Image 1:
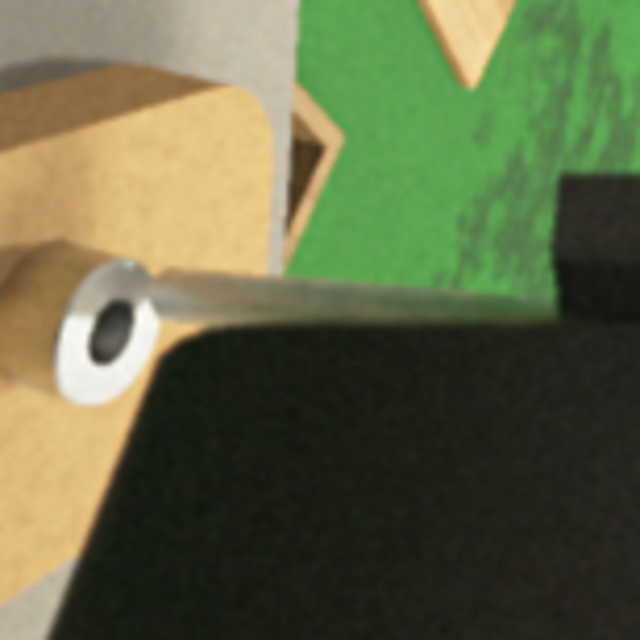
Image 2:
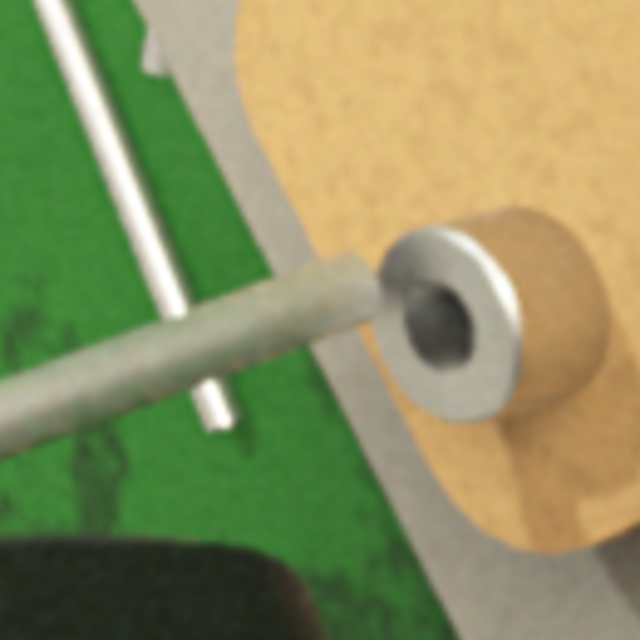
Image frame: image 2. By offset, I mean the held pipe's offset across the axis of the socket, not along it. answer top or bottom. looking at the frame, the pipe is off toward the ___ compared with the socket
top

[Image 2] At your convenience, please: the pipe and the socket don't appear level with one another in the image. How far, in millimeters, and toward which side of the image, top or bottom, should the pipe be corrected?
Toward the bottom, 4.8 mm

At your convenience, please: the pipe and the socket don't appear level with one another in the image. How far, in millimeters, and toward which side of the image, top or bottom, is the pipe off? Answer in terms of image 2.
Toward the top, 4.8 mm

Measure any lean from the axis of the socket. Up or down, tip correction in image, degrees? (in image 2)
Down 6.1°

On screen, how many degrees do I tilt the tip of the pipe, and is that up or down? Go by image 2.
6.1°, down

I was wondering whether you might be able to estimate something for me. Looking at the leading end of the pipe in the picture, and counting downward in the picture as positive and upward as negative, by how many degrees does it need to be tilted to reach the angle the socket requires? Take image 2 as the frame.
+6.1°

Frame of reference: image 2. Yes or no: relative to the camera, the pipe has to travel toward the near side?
Yes

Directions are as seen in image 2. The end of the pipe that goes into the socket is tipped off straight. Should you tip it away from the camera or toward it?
away
